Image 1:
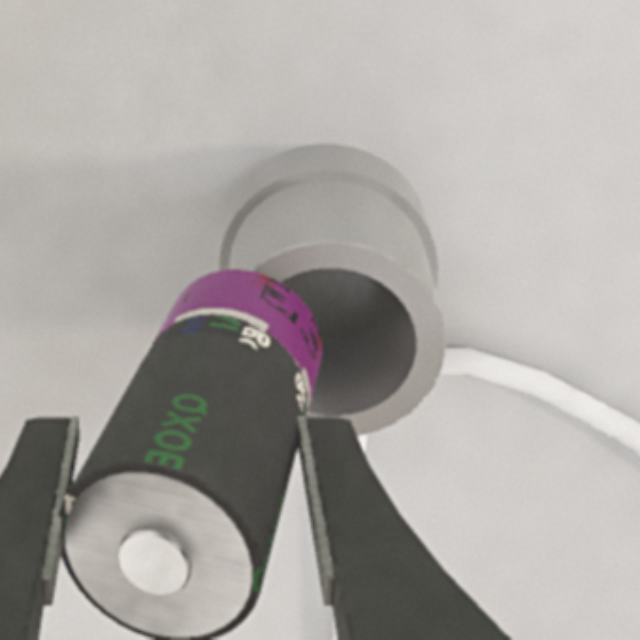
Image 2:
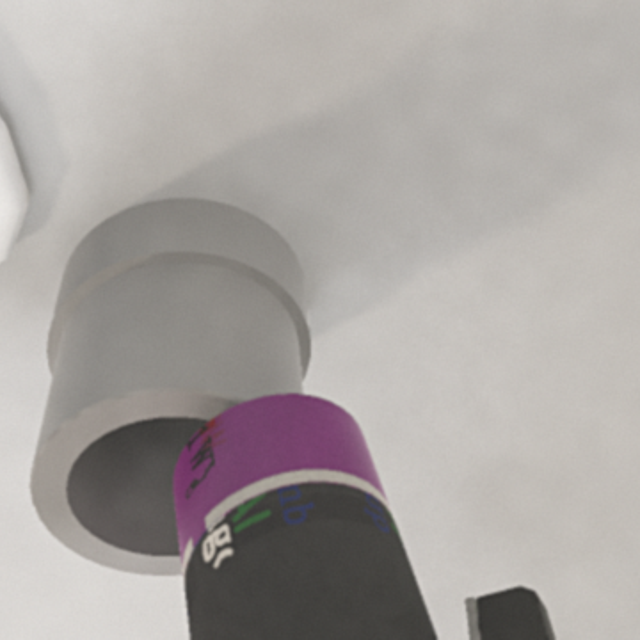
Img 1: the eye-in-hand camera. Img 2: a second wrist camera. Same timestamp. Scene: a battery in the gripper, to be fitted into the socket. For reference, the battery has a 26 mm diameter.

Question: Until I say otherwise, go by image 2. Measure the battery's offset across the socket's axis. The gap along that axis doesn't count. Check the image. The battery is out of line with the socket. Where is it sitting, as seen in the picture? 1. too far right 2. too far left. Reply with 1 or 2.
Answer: 1
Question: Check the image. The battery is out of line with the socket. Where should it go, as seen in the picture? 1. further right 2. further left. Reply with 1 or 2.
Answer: 2
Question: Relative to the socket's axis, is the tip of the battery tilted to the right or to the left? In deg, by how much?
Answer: Left, 8°
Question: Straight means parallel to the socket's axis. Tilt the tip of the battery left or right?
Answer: Right
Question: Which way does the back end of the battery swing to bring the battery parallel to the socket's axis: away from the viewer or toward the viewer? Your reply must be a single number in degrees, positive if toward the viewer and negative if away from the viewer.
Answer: -4
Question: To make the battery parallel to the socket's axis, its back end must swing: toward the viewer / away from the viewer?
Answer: Away
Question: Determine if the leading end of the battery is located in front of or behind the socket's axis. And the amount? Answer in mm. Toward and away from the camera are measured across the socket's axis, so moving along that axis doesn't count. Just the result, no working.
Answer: In front, 6.1 mm
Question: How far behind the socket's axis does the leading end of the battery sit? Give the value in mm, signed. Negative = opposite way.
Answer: -6.1
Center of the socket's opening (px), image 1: [331, 343]
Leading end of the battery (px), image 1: [244, 339]
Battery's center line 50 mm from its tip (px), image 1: [156, 556]
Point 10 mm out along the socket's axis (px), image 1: [333, 378]
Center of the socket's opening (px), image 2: [172, 490]
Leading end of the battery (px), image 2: [271, 468]
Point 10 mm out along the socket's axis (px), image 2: [168, 556]
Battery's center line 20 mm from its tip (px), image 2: [302, 600]
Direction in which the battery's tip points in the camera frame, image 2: [-0.24, -0.42, 0.88]
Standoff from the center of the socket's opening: 2.0 mm
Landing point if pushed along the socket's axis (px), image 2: [271, 456]
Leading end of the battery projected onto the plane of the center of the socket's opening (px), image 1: [244, 332]
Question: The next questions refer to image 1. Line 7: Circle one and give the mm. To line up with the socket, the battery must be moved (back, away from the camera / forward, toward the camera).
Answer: Back, away from the camera, 1.3 mm
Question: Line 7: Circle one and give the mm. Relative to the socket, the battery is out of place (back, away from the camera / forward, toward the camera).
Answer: Forward, toward the camera, 1.3 mm
